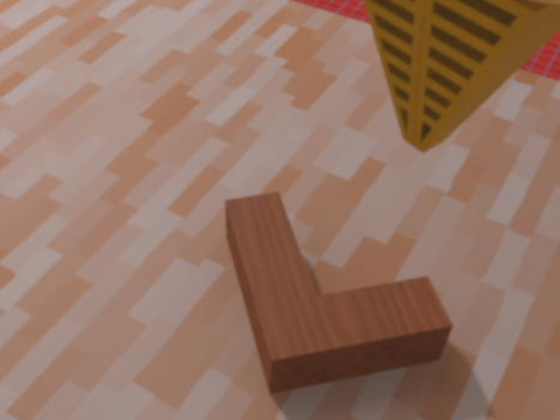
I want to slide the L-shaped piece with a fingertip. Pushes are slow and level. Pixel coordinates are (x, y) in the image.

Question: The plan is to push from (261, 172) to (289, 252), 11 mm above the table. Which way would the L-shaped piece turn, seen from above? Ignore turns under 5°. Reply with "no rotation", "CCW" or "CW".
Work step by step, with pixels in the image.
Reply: In the image, it goes mostly down.
The center of mass is at (310, 300).
The push's line passes through the center of mass.
Pushing down, through the center of mass, slides it with almost no turn.
Answer: no rotation
